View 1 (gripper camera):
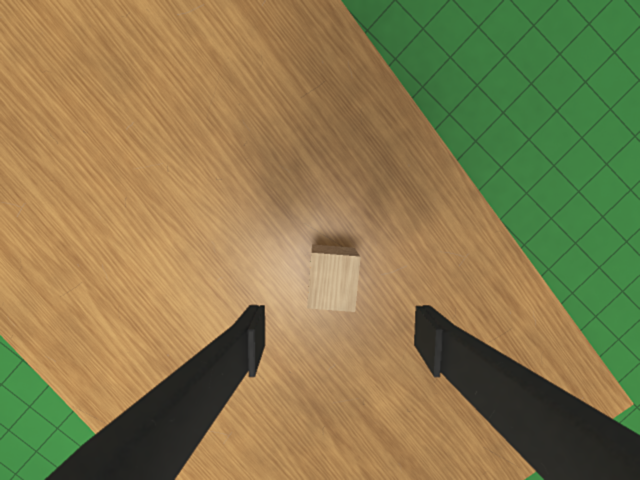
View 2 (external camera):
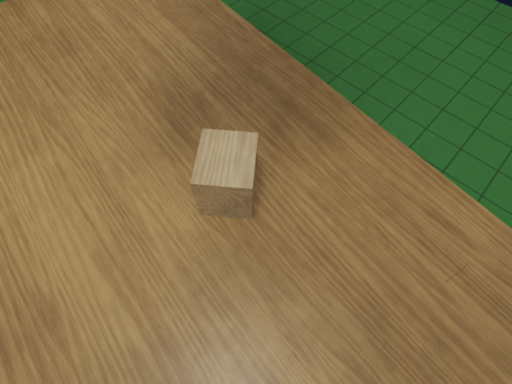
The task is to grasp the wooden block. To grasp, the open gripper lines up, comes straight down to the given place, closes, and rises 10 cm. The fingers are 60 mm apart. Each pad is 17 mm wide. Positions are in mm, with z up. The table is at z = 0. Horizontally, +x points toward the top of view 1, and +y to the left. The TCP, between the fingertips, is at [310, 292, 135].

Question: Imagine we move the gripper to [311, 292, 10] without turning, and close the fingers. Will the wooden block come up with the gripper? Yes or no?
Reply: Yes

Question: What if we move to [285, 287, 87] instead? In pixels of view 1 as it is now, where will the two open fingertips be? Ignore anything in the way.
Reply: [286, 336] and [397, 336]

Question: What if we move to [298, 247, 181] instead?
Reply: [400, 422] and [608, 422]

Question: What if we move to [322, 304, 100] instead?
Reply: [248, 276] and [370, 277]

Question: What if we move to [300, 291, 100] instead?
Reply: [276, 318] and [396, 319]

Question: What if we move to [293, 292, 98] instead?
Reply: [275, 330] and [394, 331]

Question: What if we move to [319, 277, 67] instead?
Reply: [306, 268] and [409, 268]

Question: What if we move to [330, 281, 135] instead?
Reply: [291, 275] and [443, 276]

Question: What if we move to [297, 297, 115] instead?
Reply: [260, 335] and [391, 336]
